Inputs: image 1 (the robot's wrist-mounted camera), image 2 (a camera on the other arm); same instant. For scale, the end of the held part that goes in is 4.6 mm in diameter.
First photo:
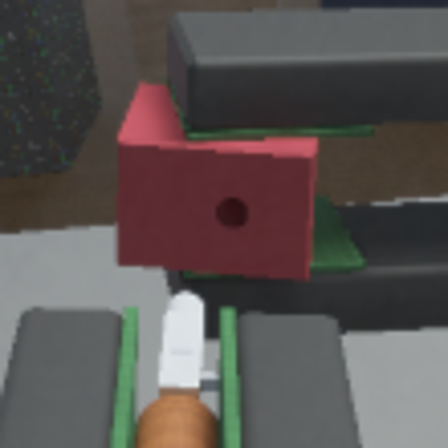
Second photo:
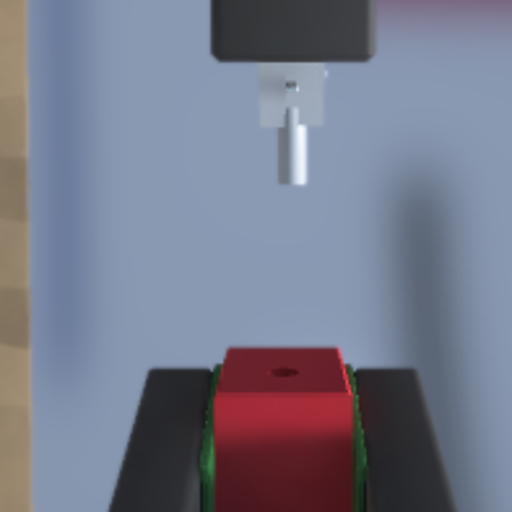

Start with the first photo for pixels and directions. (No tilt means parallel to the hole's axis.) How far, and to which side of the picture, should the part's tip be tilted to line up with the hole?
5° to the right
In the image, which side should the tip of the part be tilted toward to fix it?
Right
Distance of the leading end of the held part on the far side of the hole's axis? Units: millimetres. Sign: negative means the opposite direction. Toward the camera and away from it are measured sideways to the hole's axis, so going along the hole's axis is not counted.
-0.8
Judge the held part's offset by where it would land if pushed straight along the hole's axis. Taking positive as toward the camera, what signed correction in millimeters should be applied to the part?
-0.8 mm
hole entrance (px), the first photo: (232, 213)
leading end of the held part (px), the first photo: (185, 308)
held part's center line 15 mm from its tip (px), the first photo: (181, 378)
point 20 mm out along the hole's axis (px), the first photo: (219, 280)
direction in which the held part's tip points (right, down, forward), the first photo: [0.04, -0.25, 0.97]
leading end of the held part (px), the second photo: (291, 183)
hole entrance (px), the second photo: (283, 372)
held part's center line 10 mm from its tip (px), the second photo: (291, 121)
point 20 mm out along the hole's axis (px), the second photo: (283, 247)
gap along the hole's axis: 30.1 mm
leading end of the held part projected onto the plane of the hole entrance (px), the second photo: (291, 366)
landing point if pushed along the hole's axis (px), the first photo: (209, 202)
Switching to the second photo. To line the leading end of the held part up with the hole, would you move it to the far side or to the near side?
near side
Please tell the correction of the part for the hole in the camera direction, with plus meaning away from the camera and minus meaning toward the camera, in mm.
-3.3 mm
